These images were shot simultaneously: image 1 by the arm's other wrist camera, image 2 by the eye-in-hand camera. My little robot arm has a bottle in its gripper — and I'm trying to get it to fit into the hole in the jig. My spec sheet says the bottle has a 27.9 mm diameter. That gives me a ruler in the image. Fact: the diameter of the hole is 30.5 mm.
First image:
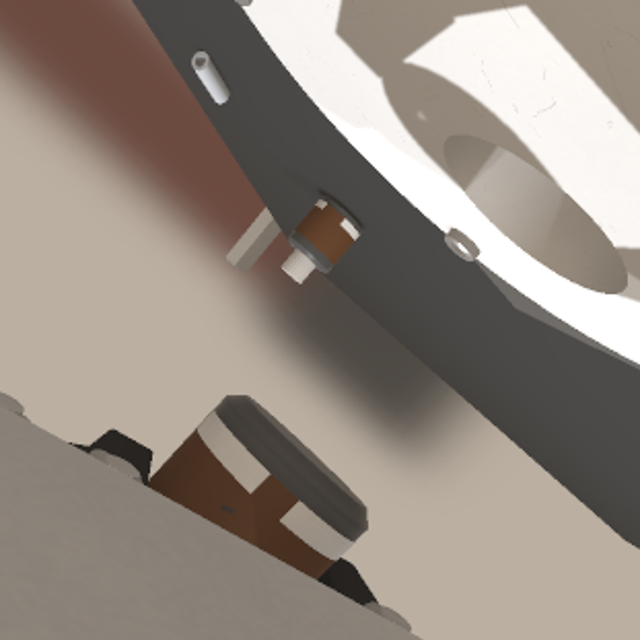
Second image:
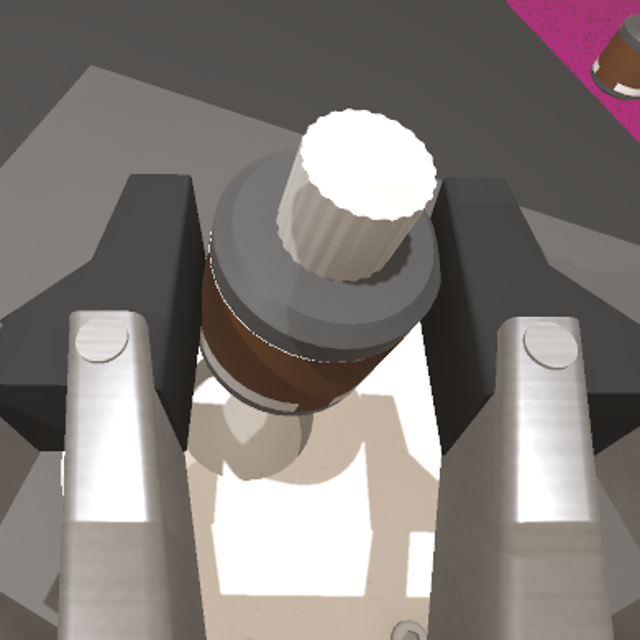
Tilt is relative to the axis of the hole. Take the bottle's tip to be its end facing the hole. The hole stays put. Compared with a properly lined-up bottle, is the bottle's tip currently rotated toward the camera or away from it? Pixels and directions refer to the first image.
The tip is rotated 4.6° away from the camera.
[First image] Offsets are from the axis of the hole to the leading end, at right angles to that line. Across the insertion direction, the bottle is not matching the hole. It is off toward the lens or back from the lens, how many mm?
Toward the lens, 3.2 mm.
